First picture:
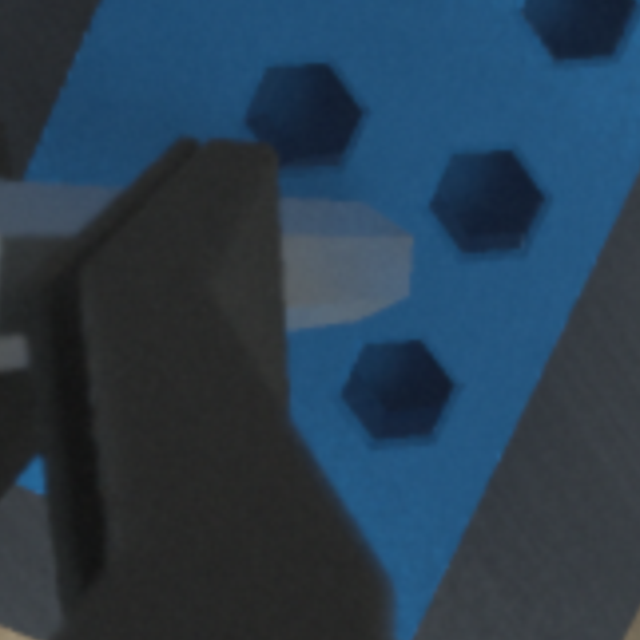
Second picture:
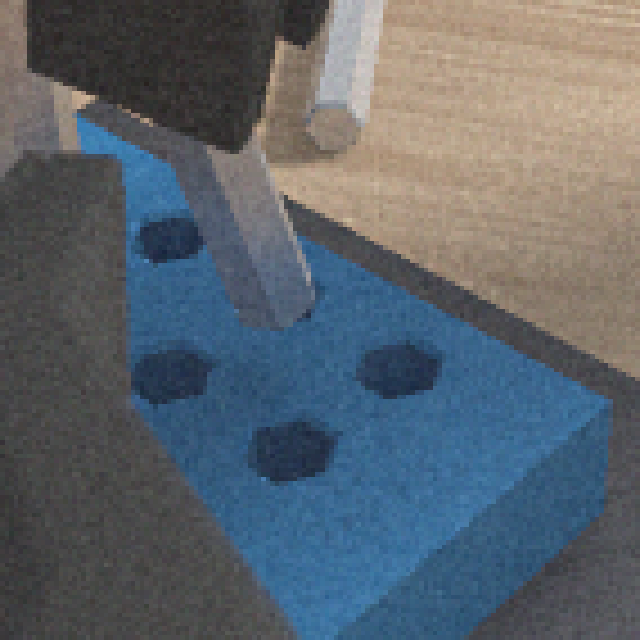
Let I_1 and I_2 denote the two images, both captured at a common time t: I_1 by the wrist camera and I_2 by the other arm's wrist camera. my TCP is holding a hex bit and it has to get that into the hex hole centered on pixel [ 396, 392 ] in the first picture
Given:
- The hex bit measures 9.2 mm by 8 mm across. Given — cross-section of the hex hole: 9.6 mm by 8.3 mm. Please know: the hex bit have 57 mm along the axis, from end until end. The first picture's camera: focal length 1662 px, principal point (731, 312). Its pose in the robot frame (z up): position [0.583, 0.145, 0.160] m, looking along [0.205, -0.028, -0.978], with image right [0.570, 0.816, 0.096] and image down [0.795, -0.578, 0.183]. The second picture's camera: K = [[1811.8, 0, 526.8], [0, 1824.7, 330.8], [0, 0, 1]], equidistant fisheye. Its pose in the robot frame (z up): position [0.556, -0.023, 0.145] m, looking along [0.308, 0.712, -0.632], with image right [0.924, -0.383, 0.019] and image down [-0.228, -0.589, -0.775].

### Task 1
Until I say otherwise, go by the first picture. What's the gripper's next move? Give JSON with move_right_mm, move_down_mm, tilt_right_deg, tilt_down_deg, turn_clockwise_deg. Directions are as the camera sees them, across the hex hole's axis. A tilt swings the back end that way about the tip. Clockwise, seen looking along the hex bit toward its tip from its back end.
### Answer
{"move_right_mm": 1.4, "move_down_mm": 12.2, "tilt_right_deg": 13, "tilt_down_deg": 8, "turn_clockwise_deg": 22}
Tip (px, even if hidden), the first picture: (363, 261)
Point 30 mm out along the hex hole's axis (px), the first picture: (350, 496)
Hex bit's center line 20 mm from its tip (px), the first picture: (256, 265)
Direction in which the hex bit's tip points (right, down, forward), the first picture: [0.13, -0.04, 0.99]
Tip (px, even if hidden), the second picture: (277, 302)
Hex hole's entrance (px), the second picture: (397, 365)
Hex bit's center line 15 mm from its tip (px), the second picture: (236, 202)
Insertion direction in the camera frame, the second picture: [-0.02, 0.78, 0.63]
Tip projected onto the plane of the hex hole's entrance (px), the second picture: (282, 355)
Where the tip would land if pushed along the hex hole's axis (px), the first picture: (374, 248)
